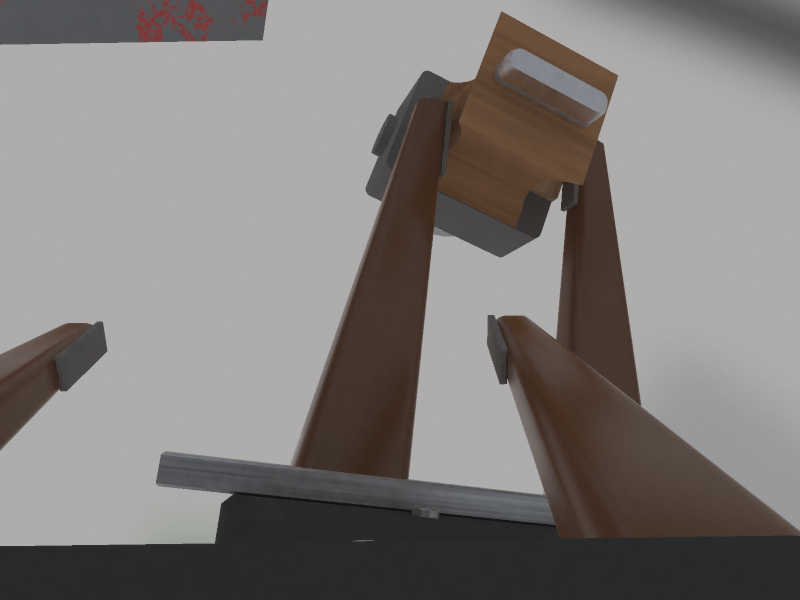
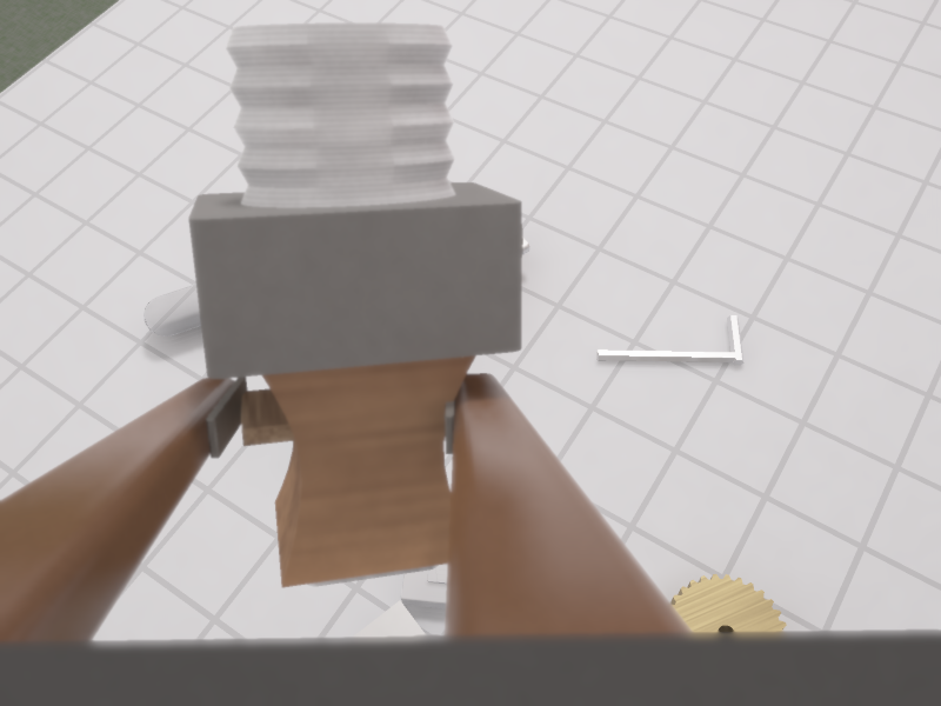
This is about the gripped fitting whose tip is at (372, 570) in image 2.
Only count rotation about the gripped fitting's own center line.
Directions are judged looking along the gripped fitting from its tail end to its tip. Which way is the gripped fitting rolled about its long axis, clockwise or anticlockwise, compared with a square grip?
Anticlockwise

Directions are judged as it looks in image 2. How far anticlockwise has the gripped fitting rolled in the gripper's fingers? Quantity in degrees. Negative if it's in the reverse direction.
+14

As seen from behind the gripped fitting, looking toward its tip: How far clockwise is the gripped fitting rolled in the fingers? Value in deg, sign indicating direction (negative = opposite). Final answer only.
-14

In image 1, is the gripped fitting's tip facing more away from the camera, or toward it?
Toward
